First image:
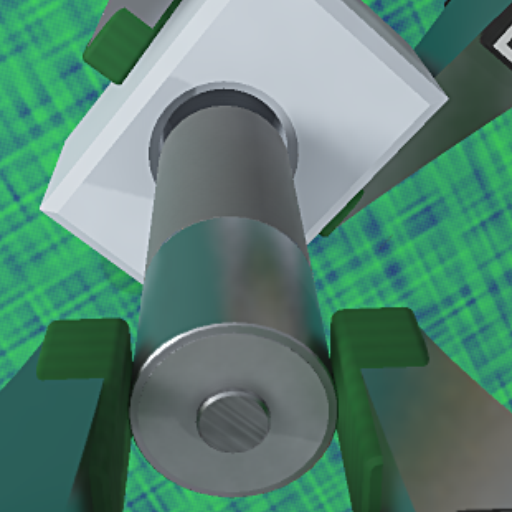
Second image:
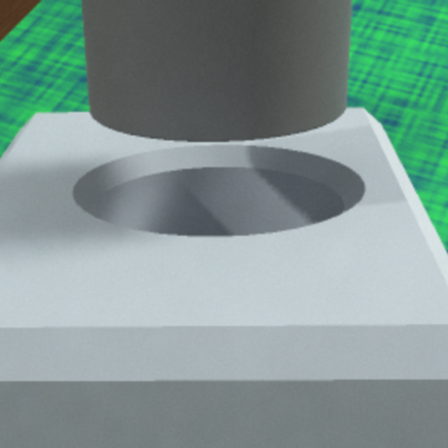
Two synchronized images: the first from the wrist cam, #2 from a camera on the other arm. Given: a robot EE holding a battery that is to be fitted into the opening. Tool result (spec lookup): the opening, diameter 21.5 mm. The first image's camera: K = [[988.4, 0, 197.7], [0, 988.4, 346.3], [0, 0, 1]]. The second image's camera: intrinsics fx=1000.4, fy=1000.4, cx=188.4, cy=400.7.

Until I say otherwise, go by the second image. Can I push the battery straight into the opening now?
Yes. It's lined up and straight, so slide it straight in.
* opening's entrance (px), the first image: (223, 156)
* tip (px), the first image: (224, 169)
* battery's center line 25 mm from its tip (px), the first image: (226, 232)
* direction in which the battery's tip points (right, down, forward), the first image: [0.01, -0.51, 0.86]
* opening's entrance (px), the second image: (218, 184)
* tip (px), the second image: (217, 110)
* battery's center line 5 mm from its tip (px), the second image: (216, 46)
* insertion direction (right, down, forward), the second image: [0.02, 0.87, 0.50]
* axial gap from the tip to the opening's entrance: 6.3 mm
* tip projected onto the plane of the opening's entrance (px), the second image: (218, 184)
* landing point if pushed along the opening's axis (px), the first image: (223, 156)
